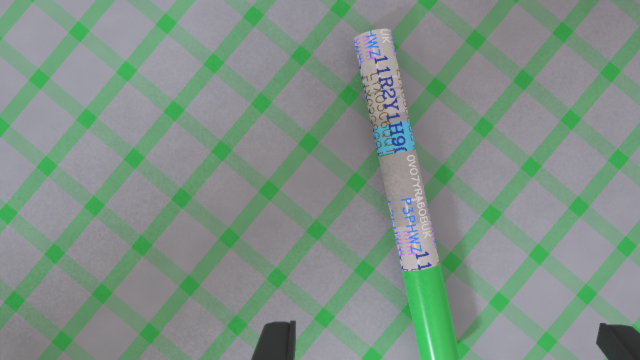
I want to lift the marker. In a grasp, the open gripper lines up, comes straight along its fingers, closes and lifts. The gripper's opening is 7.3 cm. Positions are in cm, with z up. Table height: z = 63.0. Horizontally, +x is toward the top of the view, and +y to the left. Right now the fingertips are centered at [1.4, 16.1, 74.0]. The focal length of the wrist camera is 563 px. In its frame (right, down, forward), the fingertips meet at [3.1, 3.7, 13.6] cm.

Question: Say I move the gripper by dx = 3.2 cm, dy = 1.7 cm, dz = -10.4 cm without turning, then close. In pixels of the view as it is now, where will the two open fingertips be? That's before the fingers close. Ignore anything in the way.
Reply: [266, 191] and [437, 192]

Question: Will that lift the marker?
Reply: Yes.

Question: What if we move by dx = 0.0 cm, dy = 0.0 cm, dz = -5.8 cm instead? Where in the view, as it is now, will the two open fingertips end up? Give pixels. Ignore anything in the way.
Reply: [303, 285] and [514, 287]

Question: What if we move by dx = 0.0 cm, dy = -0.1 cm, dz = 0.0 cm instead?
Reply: [298, 330] and [600, 332]

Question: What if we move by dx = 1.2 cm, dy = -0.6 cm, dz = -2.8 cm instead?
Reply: [320, 263] and [570, 265]
